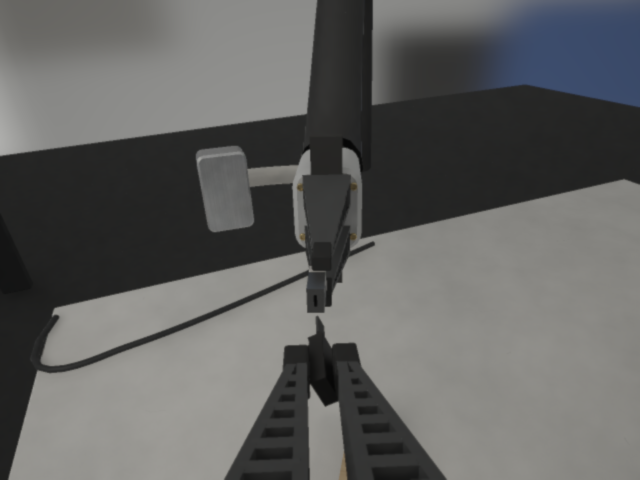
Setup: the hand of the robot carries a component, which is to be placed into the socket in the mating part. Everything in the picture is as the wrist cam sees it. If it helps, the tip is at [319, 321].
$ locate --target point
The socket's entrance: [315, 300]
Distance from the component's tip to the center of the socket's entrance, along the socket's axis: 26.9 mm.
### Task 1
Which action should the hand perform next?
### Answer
Swing the component's tail end 5.1° left, pivoting on its tip. Roll it 25.2° clockwise, as seen from its tail end. Shift the component 2 mm left and 7 mm away from the camera. Then slide it straight in.
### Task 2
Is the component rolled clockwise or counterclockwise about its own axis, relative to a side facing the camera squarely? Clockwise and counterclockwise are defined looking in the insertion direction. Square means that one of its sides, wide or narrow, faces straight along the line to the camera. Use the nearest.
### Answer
counterclockwise
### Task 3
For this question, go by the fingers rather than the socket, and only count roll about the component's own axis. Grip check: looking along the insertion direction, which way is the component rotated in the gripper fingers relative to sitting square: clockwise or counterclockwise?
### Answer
Counterclockwise
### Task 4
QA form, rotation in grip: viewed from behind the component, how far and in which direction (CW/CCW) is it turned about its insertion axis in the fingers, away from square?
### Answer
25.2° CCW
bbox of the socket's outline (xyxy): [313, 295, 317, 306]
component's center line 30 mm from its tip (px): [324, 377]
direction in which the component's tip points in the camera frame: [-0.03, -0.40, 0.92]
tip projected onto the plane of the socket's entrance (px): [322, 285]
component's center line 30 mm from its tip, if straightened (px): [314, 377]
